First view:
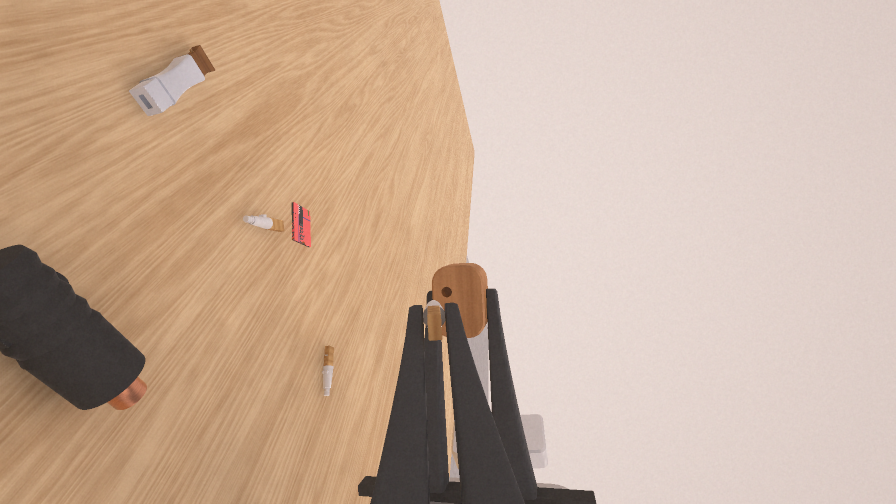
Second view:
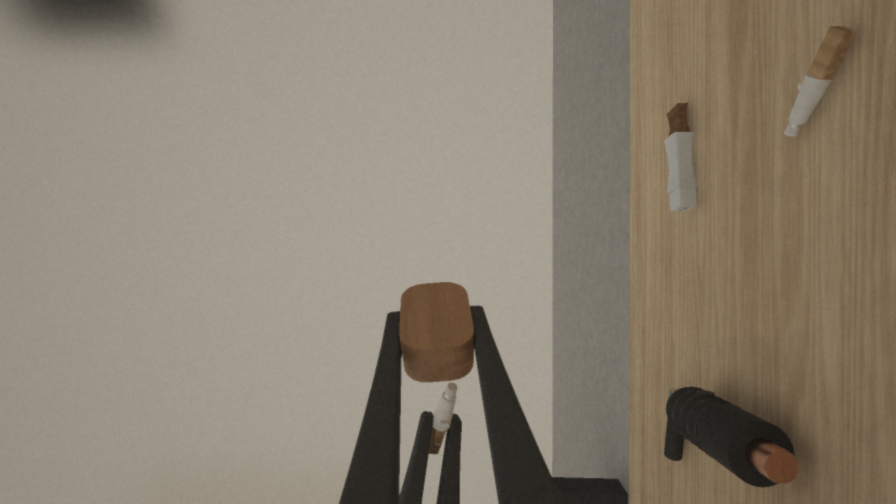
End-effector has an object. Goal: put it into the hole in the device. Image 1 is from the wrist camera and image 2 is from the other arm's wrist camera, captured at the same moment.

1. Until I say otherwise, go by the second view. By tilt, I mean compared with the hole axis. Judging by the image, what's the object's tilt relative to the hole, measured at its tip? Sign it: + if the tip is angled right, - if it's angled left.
15°
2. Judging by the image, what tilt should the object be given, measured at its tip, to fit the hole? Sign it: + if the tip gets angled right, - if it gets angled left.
-15°
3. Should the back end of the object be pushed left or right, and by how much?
Right, 15°
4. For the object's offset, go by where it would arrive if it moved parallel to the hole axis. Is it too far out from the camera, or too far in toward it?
Too far in toward the camera, 2 mm.
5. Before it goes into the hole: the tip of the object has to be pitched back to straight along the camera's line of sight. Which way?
Toward the lens
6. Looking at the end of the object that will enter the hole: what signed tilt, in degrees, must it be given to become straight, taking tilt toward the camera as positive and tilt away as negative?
2°
